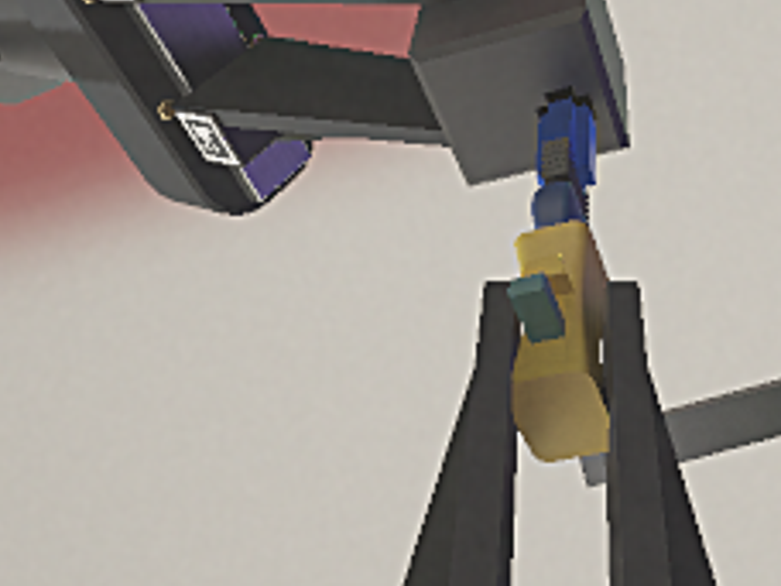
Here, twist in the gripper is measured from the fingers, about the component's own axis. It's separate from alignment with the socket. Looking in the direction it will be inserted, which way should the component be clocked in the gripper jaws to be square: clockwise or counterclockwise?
Clockwise

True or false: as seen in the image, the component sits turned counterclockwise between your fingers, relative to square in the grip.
True

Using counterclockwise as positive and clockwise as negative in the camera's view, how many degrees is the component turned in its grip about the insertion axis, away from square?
+17°
